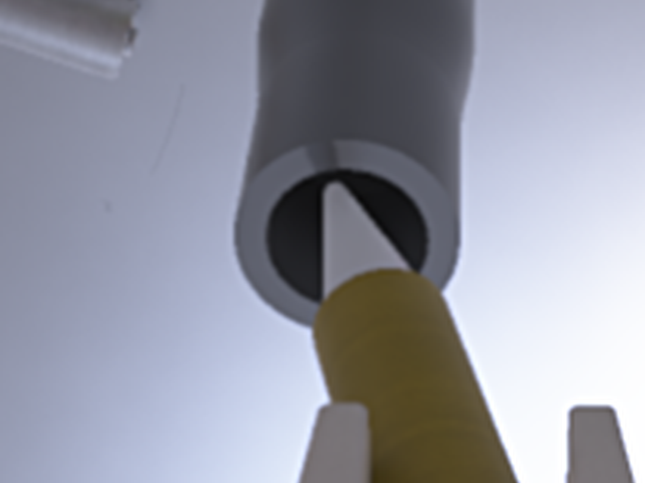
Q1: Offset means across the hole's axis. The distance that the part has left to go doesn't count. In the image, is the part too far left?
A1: Yes
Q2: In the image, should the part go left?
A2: No
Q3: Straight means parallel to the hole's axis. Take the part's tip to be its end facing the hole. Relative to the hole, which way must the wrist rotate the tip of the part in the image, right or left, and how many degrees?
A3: Right, 13 degrees
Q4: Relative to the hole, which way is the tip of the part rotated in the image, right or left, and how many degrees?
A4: Left, 13 degrees
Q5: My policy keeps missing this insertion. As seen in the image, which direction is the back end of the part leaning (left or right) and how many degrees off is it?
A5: Right, 13 degrees
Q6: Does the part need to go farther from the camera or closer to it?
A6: Farther from the camera, by 5.8 mm.
